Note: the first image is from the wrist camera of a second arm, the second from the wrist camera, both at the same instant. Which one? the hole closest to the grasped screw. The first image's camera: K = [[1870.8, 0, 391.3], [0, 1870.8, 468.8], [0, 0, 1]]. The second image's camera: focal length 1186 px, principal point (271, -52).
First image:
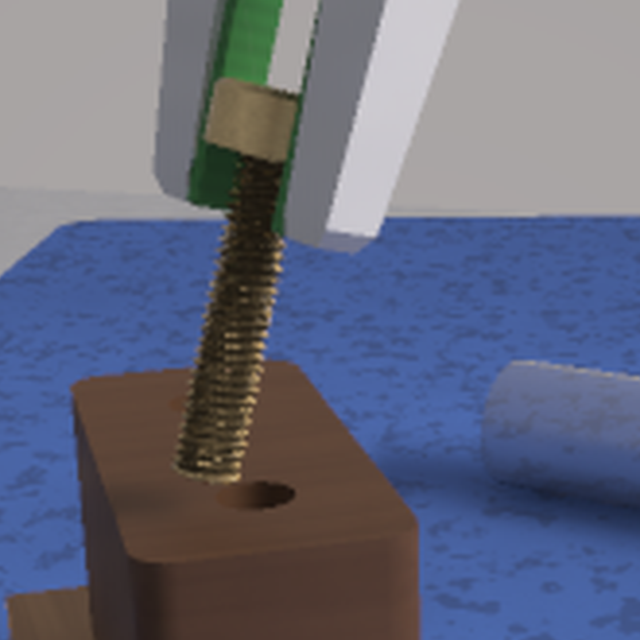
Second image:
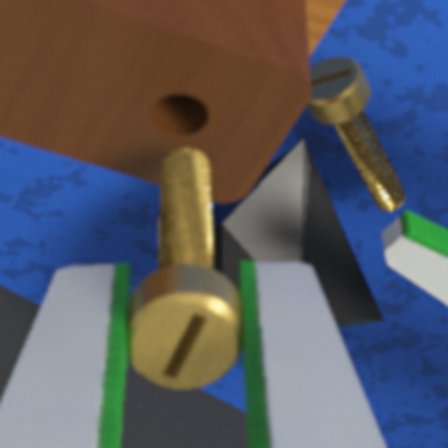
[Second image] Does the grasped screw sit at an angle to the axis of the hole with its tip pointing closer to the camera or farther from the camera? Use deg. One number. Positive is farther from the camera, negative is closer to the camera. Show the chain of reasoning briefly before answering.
Tip at (185, 168)
30 mm back along its center line: (184, 325)
If it were straight, that would be at (172, 384)
The difference has a component of 49.8 px closer to the camera
At about 5.99 px/mm, that's 49.8 / 5.99 = 8.3 mm
Its back end leans asin(8.3 / 30) = 16° that way, so its tip points farther from the camera
Final answer: 16

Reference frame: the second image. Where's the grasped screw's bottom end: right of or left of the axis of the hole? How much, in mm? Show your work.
Tip at (185, 168), hole at (179, 115)
Gap along the axis ≈ 3.5 mm
Pushed straight in, it lands at (187, 147)
Its miss has a component of 9.2 px right
Scale that way ≈ 8.1 px/mm
Offset = 9.2 / 8.1 = 1.1 mm
Final answer: 1.1 mm right

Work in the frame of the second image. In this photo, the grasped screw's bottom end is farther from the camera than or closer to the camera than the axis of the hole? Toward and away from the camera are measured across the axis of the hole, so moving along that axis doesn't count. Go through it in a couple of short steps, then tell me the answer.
The second image: tip at (185, 168), hole at (179, 115)
The first image: tip at (204, 475), hole at (255, 495)
Let g be the gap along the axis, d the offset away from the second image's camera, and s the offset to the right in the second image
s ≈ 1.1 mm
In the second image it looks 6.4 mm out along the axis: 0.7 g + 0.72 d = 6.4
In the first image it looks 2.0 mm out along the axis: 0.94 g - 0.17 d - 0.3 s = 2.0
Solving: g = 3.5 mm, d = 5.5 mm
Final answer: Farther
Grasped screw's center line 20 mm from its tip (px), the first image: (252, 247)
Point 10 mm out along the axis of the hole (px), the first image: (249, 387)
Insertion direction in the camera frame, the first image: [0.03, 0.94, 0.33]
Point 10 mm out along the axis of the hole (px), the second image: (175, 176)
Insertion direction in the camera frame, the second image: [-0.01, -0.59, 0.81]
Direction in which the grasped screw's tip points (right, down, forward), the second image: [-0.06, -0.35, 0.94]
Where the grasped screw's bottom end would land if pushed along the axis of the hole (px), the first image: (206, 512)
